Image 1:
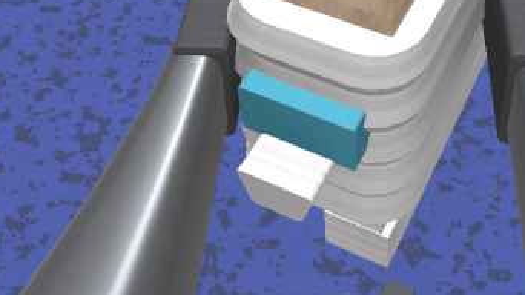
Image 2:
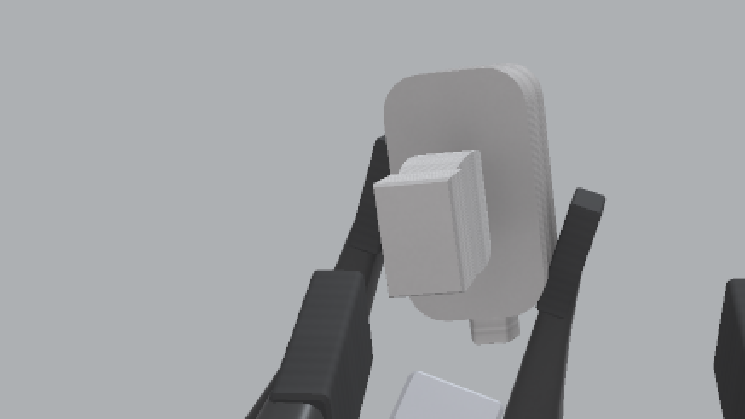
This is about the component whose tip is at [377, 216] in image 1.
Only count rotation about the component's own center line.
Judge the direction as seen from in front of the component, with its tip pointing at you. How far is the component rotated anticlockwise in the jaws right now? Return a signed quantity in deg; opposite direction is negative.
24
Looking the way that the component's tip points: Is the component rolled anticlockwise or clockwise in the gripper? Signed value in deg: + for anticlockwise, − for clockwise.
-24
